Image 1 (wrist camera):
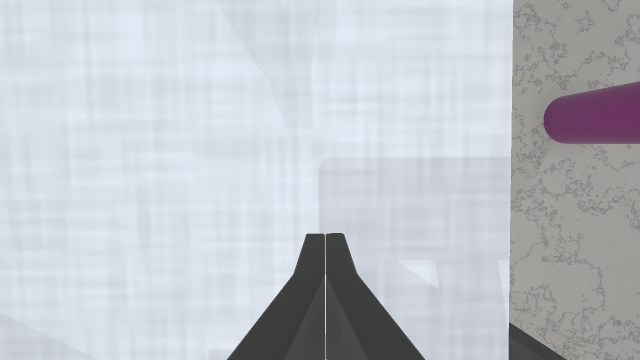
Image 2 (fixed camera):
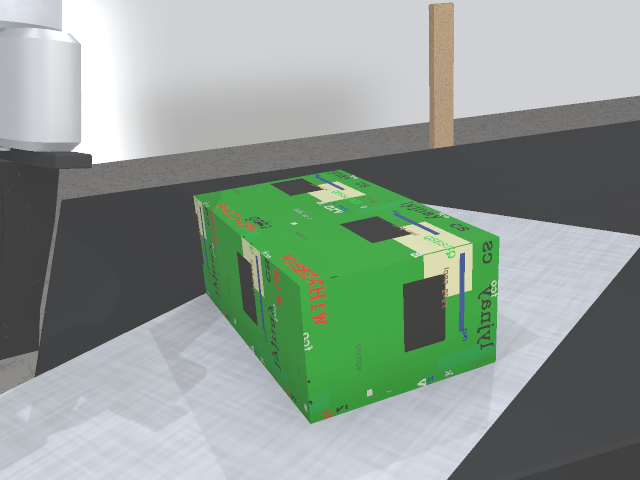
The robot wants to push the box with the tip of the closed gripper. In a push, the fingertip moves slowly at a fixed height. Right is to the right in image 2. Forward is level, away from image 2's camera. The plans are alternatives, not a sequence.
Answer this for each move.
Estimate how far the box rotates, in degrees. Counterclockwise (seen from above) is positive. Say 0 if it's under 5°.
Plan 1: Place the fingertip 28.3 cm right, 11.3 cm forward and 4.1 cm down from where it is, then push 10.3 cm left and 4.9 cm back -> -29
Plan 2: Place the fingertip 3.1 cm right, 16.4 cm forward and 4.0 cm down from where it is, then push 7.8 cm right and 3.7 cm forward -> -29
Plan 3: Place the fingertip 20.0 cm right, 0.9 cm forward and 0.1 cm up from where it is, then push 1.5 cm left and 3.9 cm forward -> 0
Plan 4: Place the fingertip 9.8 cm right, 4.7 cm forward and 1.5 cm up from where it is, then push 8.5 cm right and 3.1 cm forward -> 31
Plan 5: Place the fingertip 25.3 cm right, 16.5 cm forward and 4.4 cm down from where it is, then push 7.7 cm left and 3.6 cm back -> 0
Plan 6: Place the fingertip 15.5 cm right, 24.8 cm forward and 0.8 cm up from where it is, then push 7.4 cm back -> 0
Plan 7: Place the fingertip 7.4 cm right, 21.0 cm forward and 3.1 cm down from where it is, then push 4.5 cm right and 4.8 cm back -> 0
